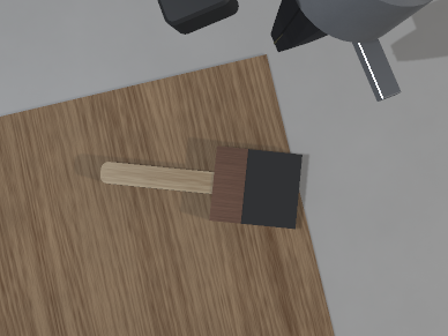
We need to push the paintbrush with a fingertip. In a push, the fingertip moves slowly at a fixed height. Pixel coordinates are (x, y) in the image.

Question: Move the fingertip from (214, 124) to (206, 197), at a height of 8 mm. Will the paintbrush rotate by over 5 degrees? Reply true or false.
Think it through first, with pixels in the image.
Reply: In the image, it goes mostly down.
The center of mass is at (223, 184).
The push's line passes left of the center of mass.
Pushing down, left of the center of mass, turns it counterclockwise.
Answer: true
